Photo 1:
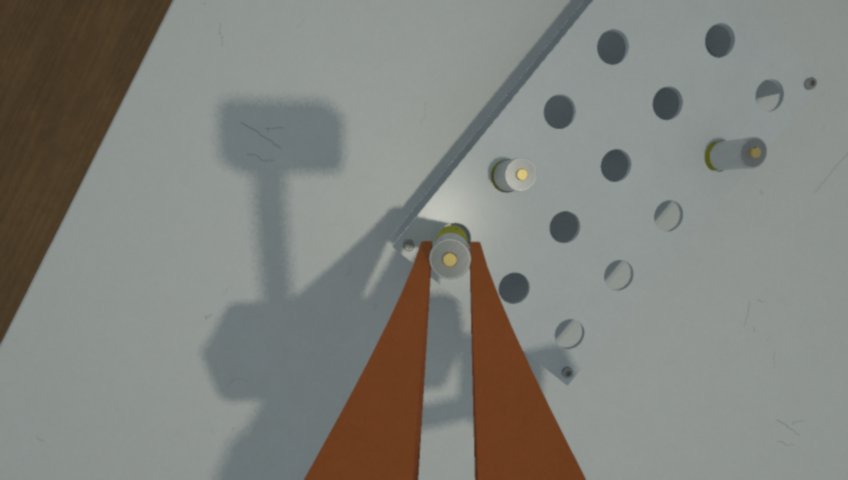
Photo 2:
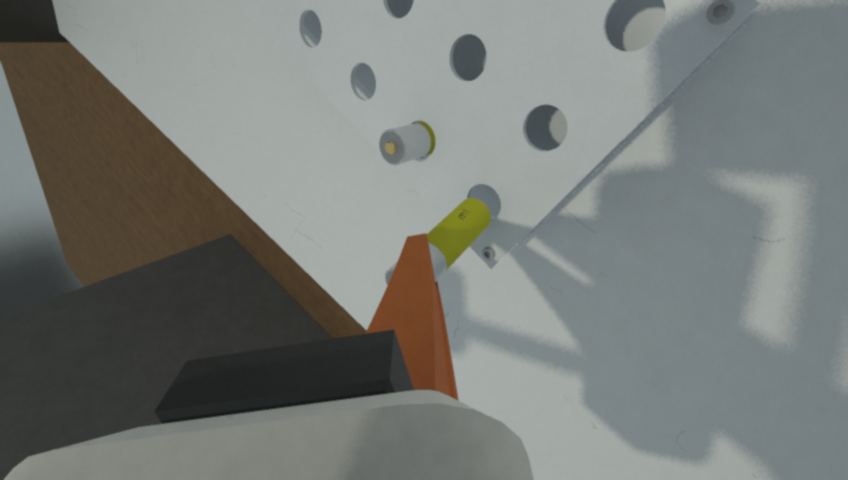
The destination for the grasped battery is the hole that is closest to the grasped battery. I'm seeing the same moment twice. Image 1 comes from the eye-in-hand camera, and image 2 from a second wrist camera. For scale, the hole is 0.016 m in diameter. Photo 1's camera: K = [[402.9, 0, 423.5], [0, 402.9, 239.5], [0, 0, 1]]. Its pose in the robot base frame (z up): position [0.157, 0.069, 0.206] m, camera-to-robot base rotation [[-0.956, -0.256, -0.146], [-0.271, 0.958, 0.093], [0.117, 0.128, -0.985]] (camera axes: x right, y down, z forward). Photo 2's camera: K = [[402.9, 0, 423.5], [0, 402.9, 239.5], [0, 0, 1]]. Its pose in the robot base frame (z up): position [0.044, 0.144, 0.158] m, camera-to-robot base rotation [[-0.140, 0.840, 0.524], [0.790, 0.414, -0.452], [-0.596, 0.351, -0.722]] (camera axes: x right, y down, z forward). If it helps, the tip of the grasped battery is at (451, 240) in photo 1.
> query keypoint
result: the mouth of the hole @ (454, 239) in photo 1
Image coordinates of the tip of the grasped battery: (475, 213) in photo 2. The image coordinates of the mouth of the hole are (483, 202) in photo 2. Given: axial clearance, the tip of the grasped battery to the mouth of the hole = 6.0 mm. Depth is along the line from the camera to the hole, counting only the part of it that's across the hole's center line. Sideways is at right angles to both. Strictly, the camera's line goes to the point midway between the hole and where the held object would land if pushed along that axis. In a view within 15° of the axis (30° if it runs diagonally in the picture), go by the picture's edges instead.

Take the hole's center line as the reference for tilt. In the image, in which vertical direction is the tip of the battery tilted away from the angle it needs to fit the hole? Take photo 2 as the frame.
Up

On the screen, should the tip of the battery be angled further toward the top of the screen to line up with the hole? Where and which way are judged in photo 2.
No

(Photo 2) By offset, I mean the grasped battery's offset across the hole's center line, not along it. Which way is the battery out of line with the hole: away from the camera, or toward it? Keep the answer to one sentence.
It is out of line away from the camera.

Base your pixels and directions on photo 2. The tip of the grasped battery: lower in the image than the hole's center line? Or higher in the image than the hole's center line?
Lower

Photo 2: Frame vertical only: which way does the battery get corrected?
Toward the top

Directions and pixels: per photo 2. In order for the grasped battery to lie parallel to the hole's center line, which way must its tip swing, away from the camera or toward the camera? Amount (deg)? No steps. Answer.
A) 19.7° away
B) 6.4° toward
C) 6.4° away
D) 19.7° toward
C

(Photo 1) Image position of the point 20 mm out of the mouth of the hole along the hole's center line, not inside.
(463, 245)

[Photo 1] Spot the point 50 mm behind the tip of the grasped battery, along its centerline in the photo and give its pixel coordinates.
(449, 259)

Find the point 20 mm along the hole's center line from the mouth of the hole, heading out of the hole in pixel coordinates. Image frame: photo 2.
(457, 217)

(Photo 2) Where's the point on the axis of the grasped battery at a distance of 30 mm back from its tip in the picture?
(434, 253)

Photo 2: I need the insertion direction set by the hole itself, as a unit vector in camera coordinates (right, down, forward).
[0.60, -0.35, 0.72]

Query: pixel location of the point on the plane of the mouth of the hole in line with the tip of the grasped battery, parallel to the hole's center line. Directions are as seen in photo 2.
(483, 208)

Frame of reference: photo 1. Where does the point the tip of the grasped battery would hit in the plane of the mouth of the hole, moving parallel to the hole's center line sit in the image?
(449, 238)
